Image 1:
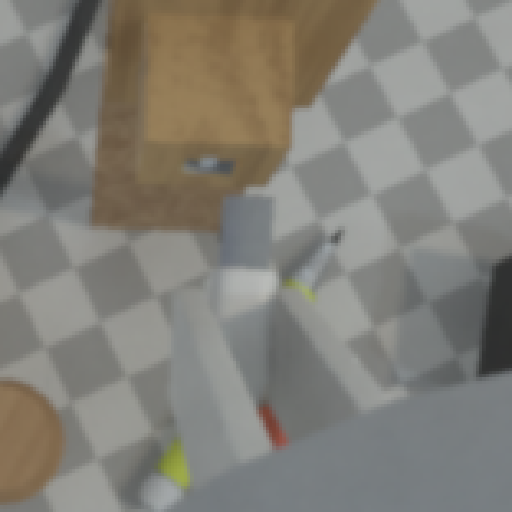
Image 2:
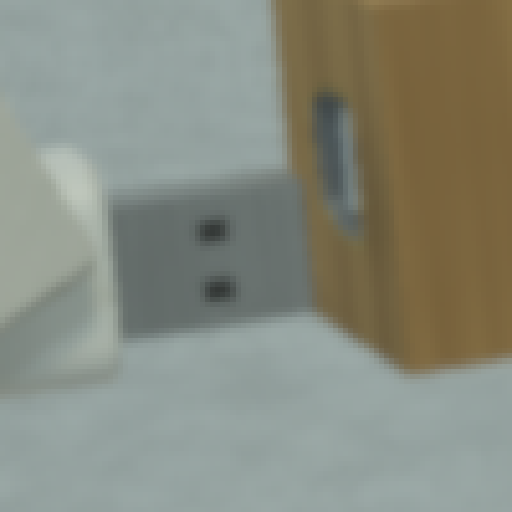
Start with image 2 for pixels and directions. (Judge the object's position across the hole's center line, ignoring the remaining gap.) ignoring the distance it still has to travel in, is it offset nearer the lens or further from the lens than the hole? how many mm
nearer the lens, 5.6 mm
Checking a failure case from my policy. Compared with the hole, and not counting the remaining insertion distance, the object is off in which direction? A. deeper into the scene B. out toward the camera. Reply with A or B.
B
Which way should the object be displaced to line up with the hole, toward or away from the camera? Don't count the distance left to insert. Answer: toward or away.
away
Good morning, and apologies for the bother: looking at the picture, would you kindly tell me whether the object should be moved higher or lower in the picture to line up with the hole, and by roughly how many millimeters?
Higher, by 3.9 mm
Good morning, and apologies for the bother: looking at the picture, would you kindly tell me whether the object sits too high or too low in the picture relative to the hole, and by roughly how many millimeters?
Too low, by 3.9 mm
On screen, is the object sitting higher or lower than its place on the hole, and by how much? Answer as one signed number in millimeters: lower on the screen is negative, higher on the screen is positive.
-3.9 mm
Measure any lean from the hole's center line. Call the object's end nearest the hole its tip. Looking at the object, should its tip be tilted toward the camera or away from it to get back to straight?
away
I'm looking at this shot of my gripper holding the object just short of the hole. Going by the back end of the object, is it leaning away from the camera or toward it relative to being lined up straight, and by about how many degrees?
Away from the camera, 3.9°
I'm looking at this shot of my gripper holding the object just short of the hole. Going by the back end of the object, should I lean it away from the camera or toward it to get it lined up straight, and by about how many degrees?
Toward the camera, 3.9°
